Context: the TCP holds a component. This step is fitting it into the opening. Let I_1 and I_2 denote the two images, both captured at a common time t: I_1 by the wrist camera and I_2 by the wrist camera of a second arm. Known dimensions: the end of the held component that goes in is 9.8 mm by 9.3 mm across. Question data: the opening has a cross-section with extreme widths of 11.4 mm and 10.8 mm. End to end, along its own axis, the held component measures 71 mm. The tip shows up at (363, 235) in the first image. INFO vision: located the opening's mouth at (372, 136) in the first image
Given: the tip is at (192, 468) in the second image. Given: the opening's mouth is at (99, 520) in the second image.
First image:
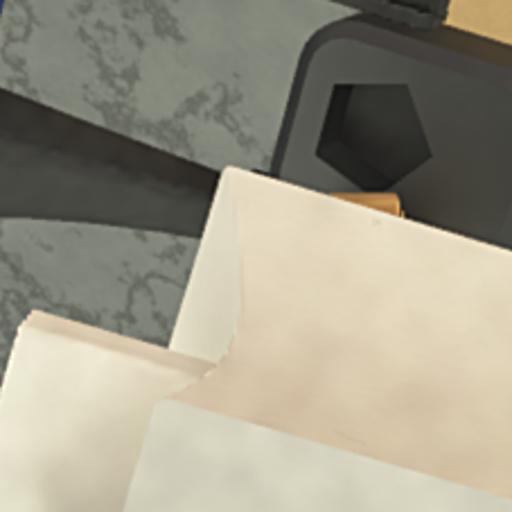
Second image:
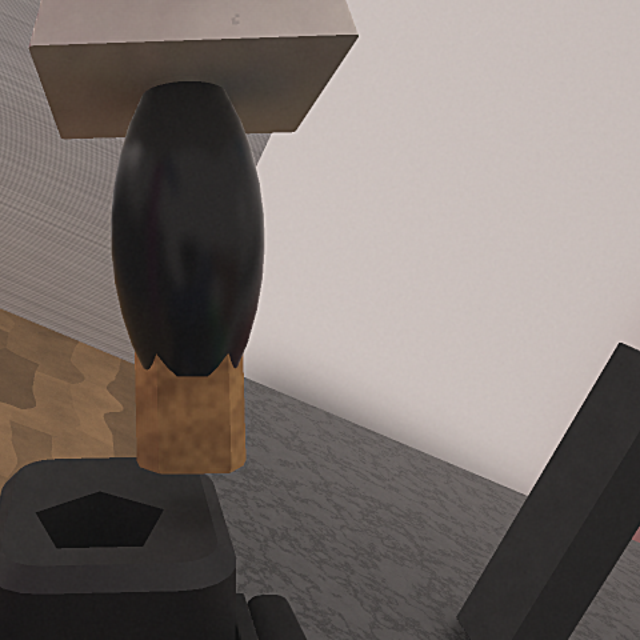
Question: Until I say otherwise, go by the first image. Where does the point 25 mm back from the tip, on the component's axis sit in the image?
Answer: (366, 340)
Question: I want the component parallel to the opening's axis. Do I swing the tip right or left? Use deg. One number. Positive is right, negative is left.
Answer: +15.6
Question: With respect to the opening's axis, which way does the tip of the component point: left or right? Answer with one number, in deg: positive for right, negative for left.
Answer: -15.6
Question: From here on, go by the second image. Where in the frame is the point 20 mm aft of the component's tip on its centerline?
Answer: (187, 242)
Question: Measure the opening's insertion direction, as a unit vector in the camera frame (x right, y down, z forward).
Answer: [0.03, 0.97, 0.23]
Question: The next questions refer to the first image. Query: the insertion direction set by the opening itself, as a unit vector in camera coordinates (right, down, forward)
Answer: [0.28, -0.13, 0.95]
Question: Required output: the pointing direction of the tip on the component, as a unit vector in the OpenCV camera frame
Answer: [0.01, -0.22, 0.98]
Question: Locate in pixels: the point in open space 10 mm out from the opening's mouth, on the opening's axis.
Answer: (343, 154)
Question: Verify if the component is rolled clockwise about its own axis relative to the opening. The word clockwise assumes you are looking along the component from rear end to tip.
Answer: Yes
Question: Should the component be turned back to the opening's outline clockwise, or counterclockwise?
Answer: counterclockwise
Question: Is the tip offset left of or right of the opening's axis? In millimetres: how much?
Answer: 0 mm
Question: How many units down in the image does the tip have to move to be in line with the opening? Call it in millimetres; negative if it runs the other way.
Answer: -9
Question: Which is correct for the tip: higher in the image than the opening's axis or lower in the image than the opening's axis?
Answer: Lower
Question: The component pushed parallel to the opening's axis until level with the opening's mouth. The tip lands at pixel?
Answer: (373, 226)
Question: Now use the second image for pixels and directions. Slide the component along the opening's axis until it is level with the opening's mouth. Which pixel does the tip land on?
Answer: (192, 505)
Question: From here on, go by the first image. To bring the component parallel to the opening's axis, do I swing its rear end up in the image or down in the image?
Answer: Up
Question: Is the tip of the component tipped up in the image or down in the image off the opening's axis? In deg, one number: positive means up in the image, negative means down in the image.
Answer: +4.7
